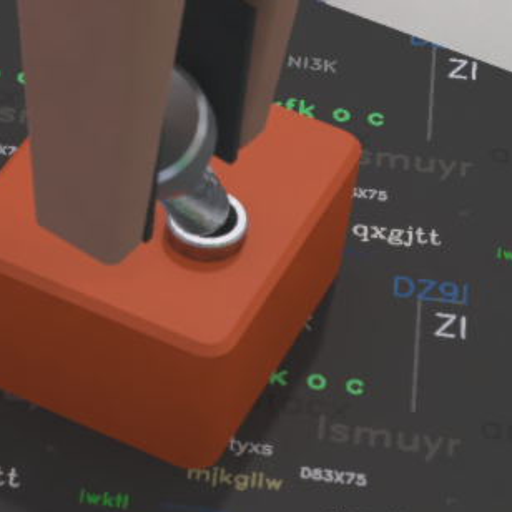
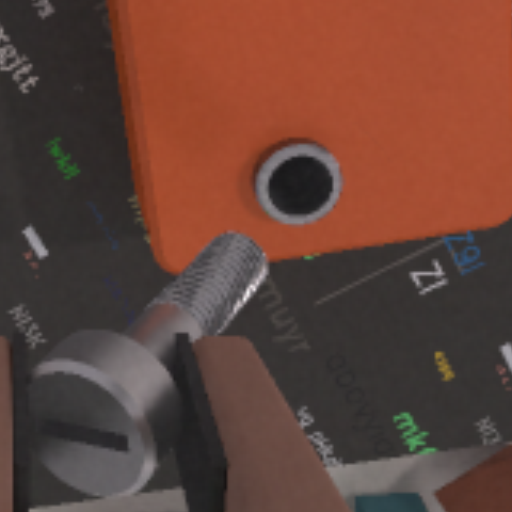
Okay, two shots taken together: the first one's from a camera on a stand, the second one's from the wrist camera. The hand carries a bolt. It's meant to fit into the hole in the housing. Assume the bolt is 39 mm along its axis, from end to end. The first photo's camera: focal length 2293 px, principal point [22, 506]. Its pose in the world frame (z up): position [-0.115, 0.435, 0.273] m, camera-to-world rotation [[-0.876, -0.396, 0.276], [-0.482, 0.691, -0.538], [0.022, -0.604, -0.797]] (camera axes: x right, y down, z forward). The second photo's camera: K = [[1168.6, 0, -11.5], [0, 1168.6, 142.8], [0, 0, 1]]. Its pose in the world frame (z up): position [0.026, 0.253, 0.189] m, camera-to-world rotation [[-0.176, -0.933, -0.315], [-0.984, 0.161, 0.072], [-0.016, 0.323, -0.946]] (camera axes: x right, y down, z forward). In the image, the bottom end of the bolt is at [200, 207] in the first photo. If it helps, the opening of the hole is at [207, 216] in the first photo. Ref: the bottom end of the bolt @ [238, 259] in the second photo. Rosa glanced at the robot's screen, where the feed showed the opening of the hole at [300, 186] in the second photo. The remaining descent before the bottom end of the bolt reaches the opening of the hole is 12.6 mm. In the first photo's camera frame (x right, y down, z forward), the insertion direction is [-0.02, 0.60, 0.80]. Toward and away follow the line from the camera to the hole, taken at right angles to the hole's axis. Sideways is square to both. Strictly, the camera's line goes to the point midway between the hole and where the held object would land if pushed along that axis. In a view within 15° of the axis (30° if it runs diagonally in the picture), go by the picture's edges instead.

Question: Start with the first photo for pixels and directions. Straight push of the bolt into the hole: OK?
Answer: No. Swing the bolt's rear end 11.7 degrees to the right and 31.1 degrees away from the viewer, pivoting on its tip. Move the bolt 1.1 mm to the right and 11.1 mm away from the viewer. Then guide it straight in.

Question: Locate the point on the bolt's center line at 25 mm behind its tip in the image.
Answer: [163, 153]

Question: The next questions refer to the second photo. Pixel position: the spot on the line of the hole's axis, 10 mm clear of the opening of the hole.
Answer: [319, 215]

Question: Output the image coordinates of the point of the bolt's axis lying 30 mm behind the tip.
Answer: [124, 386]

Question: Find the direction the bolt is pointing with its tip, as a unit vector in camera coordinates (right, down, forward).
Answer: [0.55, -0.35, 0.76]

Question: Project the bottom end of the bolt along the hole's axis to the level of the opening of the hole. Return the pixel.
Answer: [220, 220]

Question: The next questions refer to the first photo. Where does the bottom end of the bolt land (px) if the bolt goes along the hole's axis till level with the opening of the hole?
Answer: [192, 273]
